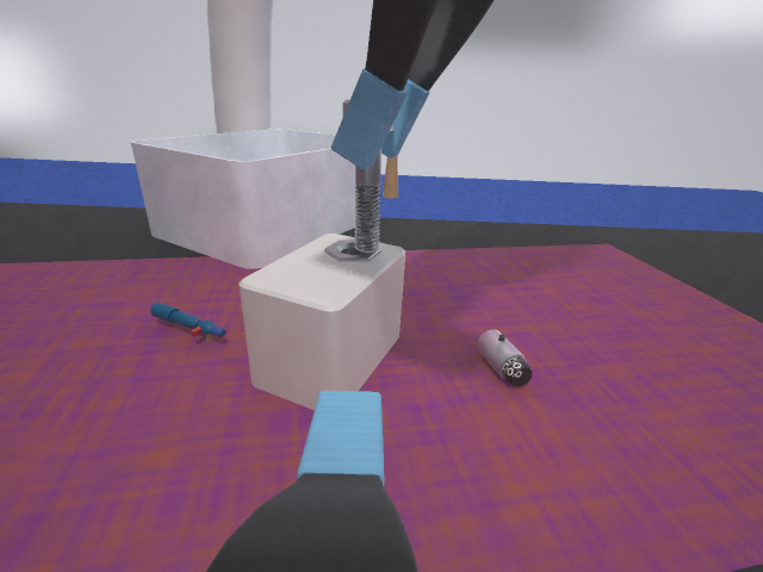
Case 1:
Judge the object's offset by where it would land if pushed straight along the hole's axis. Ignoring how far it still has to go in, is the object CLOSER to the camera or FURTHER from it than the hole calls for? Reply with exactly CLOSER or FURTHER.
CLOSER
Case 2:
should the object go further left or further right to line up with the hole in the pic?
further left
